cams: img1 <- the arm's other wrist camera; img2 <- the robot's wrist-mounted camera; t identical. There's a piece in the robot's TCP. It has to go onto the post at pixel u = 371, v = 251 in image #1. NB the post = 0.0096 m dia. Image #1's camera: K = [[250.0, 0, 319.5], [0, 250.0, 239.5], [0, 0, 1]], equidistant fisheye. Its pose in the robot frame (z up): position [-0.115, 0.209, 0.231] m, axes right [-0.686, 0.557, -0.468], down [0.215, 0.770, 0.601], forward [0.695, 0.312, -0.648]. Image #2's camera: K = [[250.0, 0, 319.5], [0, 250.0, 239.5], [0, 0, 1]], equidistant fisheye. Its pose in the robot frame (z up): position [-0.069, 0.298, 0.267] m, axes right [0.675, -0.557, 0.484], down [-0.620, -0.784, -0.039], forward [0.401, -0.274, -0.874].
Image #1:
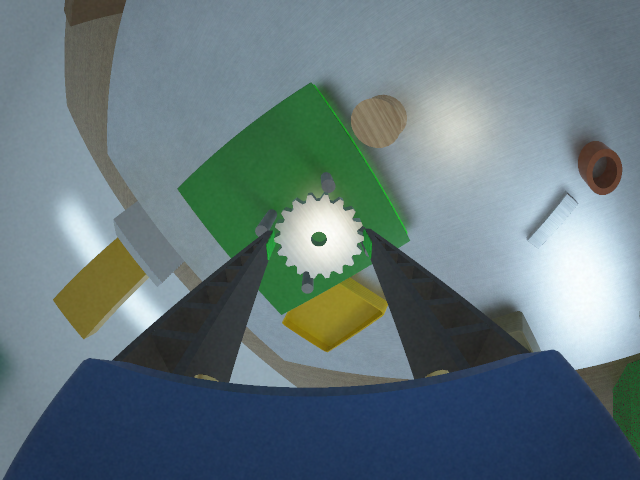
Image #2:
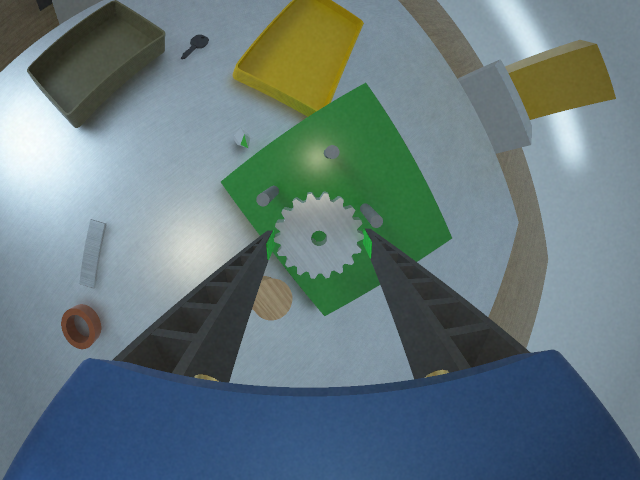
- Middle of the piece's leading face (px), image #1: [319, 234]
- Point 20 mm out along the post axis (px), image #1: [376, 263]
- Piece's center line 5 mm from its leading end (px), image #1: [319, 237]
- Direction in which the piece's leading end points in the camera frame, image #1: [0.02, -0.37, 0.93]
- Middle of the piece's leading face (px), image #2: [318, 234]
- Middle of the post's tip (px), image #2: [262, 199]
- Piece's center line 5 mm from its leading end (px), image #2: [318, 236]
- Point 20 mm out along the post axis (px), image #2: [256, 205]
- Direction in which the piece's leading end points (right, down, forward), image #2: [-0.04, -0.32, 0.95]
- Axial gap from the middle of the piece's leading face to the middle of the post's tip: 17.9 mm
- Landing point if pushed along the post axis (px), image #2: [318, 226]
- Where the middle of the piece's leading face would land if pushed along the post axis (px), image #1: [319, 225]

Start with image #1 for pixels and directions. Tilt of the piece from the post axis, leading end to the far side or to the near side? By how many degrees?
0 deg

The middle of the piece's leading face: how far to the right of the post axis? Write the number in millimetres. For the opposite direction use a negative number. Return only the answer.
-31.7

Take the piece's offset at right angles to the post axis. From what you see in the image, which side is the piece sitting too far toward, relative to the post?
The left

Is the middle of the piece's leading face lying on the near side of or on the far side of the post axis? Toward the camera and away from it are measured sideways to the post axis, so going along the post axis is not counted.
Near side
